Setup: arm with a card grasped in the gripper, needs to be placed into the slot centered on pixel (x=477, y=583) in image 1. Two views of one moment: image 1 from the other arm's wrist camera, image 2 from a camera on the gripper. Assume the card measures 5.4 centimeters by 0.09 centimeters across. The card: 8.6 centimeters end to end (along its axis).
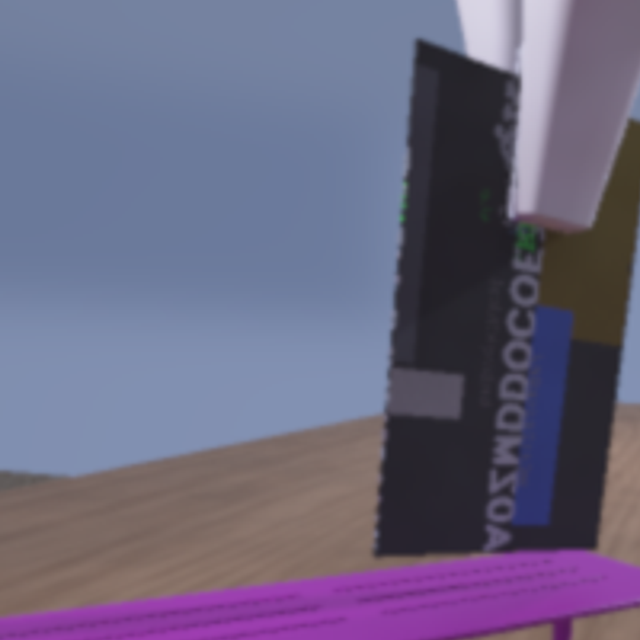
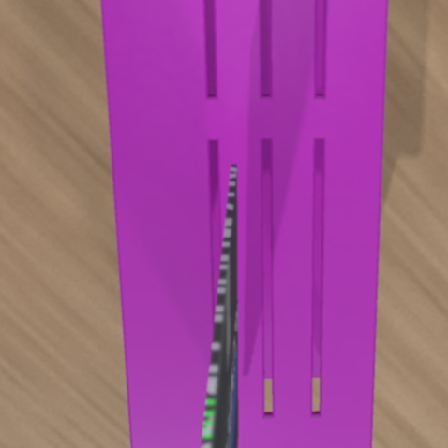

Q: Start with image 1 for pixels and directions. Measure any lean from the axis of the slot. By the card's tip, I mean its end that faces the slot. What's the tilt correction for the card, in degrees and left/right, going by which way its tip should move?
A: 4° right
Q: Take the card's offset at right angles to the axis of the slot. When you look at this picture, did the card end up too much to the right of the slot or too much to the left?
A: right
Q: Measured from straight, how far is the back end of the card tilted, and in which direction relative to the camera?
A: 2°, away from the camera
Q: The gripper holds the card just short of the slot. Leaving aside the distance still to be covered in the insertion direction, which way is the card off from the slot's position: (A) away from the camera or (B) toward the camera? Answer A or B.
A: B
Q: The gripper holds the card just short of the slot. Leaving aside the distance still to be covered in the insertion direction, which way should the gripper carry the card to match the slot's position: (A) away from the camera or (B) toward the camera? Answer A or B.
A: A
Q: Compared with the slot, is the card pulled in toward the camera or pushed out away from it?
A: Pulled in
